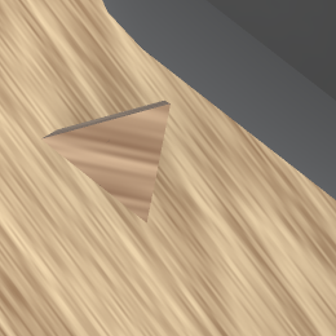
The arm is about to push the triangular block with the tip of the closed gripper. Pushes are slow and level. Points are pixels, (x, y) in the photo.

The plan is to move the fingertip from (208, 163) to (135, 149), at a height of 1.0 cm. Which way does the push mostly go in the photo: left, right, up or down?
left

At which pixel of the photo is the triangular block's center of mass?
(120, 148)

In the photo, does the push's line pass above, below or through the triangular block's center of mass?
Through it

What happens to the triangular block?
It slides along with almost no turn.
